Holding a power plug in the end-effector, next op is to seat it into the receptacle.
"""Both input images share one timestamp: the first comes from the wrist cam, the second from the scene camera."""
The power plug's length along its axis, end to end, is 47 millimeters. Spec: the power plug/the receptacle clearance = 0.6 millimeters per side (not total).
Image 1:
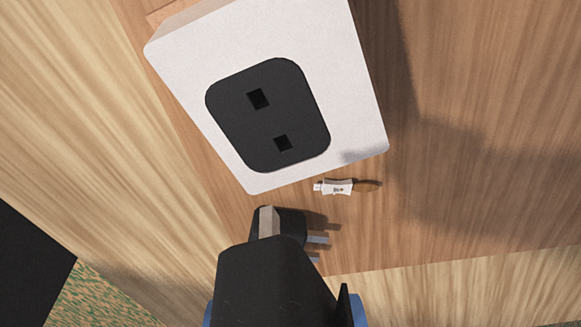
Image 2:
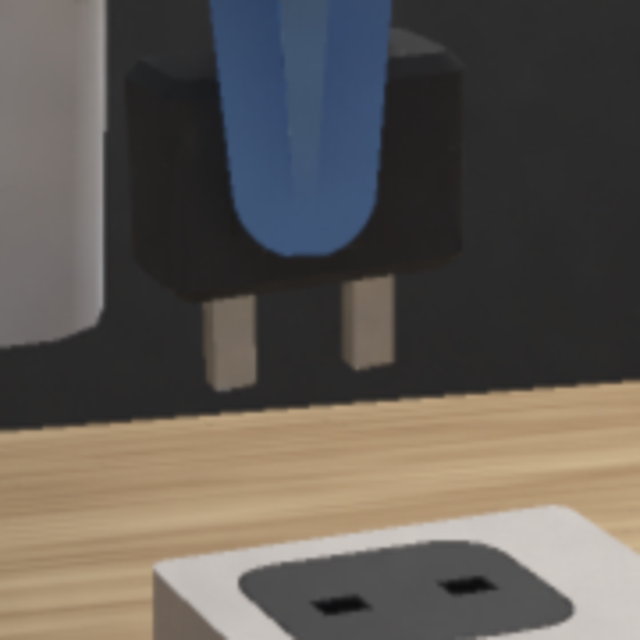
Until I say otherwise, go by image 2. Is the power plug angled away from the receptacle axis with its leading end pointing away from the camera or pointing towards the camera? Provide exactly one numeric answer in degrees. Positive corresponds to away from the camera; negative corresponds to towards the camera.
+1
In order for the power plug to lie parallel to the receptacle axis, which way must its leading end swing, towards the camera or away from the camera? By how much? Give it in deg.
1° towards
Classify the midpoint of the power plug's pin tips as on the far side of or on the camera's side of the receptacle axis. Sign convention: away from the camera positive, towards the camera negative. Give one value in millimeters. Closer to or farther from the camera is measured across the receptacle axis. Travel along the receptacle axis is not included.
-4.6
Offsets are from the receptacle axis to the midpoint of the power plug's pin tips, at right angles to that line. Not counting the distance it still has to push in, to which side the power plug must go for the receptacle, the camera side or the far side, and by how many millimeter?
To the far side, 4.6 mm.
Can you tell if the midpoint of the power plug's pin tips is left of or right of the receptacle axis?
left
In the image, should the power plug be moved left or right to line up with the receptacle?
Right
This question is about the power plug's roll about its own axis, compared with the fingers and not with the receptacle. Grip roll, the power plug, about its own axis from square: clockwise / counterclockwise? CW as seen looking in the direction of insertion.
counterclockwise
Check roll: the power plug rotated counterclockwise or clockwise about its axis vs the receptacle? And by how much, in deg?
3° clockwise
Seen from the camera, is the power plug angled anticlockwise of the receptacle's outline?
No
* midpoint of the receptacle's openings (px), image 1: [271, 123]
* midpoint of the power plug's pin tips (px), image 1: [282, 229]
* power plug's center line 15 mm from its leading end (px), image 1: [284, 272]
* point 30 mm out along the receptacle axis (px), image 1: [270, 177]
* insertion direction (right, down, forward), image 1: [-0.03, -0.66, 0.75]
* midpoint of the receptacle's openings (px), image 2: [405, 595]
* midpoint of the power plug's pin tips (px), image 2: [300, 374]
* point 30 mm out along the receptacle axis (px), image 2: [415, 411]
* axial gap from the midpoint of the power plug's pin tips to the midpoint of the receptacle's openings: 36.6 mm
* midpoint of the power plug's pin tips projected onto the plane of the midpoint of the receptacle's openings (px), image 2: [292, 601]
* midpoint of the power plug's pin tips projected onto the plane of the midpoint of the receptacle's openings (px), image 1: [281, 158]
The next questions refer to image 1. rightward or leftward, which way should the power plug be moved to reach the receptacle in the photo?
leftward
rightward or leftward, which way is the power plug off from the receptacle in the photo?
rightward
